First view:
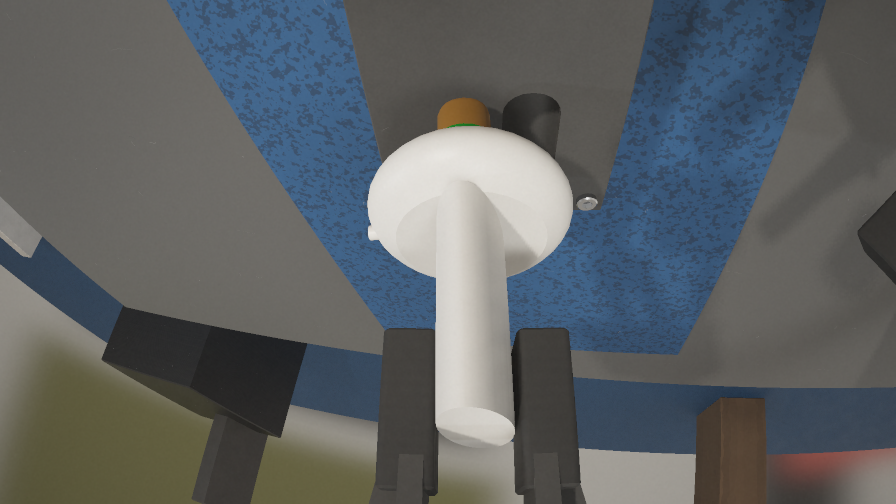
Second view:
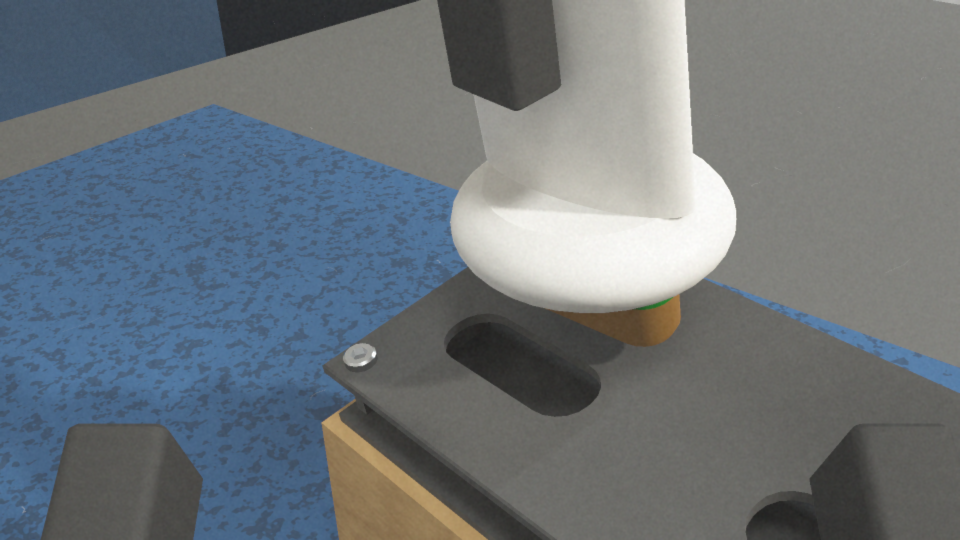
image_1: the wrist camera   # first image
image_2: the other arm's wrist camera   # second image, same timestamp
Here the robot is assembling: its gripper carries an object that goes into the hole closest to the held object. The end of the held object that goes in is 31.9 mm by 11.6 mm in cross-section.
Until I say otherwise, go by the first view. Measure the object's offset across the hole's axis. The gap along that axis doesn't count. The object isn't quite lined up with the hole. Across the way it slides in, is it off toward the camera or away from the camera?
toward

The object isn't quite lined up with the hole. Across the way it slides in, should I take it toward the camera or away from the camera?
away

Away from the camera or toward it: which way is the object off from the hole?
toward

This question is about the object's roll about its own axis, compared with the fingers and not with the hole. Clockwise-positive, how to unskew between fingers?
+7°

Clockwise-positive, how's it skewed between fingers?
-7°

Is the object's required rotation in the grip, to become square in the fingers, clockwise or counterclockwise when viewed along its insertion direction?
Clockwise

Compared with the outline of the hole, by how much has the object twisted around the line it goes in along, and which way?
Anticlockwise, 4°.

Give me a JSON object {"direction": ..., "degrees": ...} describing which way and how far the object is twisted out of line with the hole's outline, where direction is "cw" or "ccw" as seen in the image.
{"direction": "ccw", "degrees": 4}

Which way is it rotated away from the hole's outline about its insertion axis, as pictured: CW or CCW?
CCW

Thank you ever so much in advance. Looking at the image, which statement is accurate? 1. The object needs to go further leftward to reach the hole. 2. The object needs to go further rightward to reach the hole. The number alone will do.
2

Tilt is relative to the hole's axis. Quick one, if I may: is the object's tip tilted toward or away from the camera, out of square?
Toward

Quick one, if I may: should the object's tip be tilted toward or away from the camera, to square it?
Away
